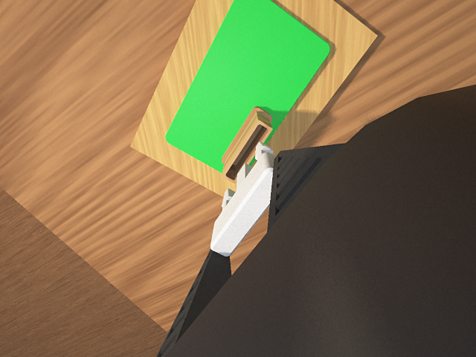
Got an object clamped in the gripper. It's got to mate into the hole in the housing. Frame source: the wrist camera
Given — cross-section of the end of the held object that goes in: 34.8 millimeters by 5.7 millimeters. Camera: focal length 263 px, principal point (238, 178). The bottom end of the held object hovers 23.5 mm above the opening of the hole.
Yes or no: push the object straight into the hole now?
Yes. It's lined up and straight, so guide it straight in.

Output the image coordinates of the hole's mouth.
(246, 153)

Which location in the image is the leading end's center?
(246, 171)

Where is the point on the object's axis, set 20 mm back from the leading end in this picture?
(246, 191)

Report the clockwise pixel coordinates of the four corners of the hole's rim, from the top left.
(259, 123), (269, 129), (234, 180), (224, 175)

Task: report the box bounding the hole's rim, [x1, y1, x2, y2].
[224, 123, 269, 180]

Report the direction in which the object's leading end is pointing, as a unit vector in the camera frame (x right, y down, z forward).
[0.03, -0.43, 0.90]

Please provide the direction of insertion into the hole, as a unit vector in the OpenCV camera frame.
[0.03, -0.43, 0.90]

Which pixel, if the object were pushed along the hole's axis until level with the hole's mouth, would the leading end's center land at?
(246, 153)

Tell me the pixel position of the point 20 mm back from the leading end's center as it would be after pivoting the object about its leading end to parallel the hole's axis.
(246, 191)
